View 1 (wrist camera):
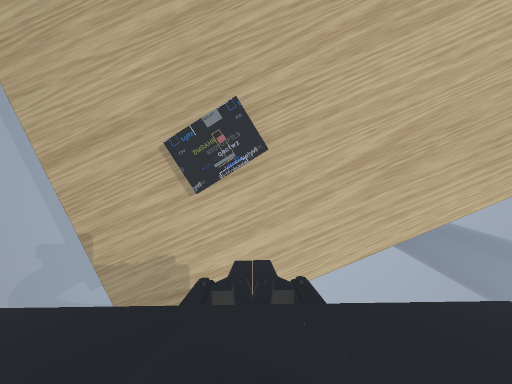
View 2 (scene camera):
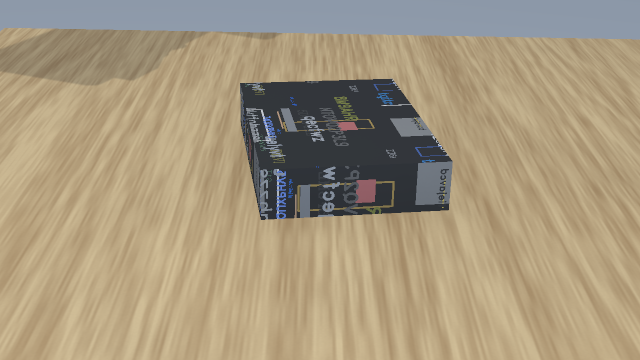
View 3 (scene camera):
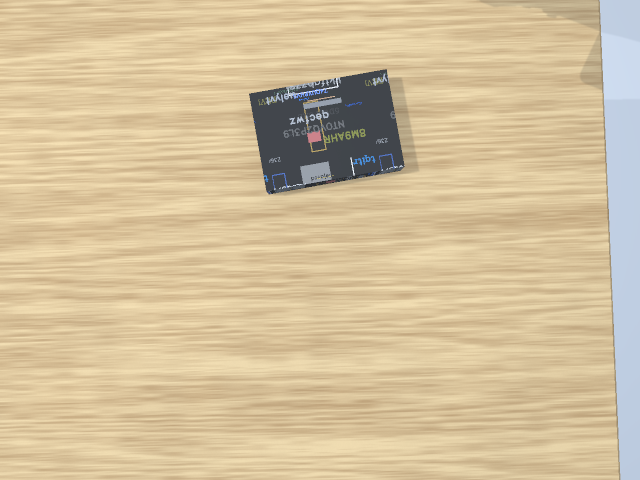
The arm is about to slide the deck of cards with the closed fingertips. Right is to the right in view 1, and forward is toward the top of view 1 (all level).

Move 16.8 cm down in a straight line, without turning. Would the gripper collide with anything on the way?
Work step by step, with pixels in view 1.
Path of the gripper's tip: [252, 281] to [252, 219]
Height above the table: 14.5 cm to -2.3 cm
After 14.5 cm, a finger hits the table at [251, 213].
Answer: Yes
